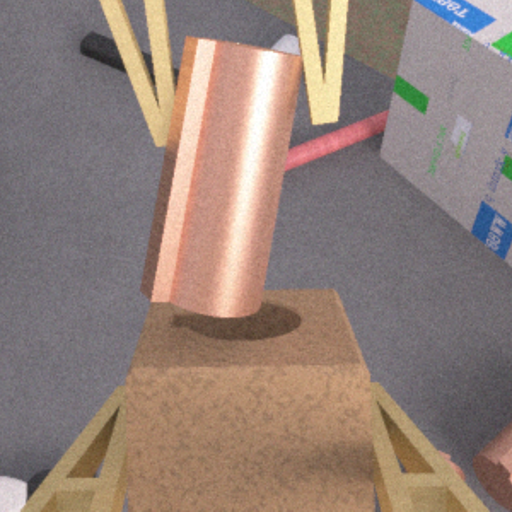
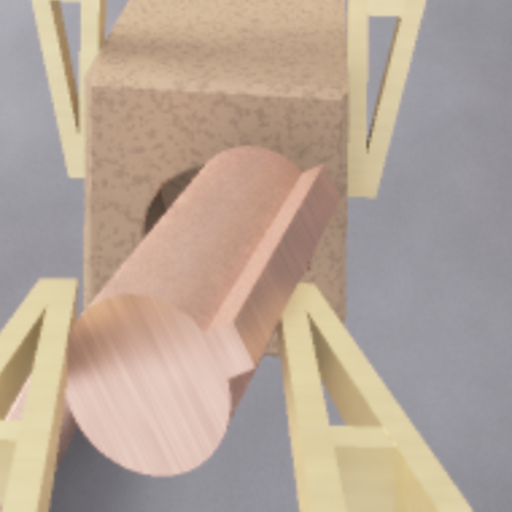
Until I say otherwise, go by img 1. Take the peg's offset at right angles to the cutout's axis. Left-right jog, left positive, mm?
-6.6 mm
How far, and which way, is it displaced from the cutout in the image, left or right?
6.6 mm left
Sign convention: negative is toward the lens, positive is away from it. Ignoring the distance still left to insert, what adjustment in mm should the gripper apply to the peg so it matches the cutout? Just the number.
7.3
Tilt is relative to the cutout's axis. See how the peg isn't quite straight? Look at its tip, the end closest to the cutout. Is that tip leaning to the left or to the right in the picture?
Left
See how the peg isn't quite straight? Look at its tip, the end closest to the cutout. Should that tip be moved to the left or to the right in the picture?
Right
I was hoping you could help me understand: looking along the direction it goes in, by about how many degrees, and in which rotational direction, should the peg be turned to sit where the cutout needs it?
30° clockwise
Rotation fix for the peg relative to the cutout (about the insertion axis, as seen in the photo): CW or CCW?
CW
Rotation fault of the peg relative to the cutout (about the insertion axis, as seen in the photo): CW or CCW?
CCW
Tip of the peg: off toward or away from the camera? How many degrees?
Away, 2°
